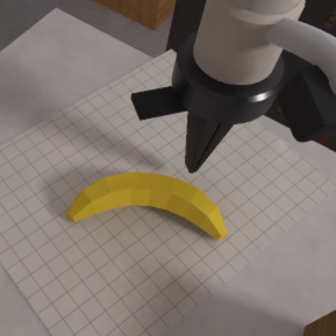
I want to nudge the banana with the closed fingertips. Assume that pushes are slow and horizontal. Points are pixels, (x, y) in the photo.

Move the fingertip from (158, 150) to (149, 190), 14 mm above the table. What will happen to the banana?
It slides along with almost no turn.
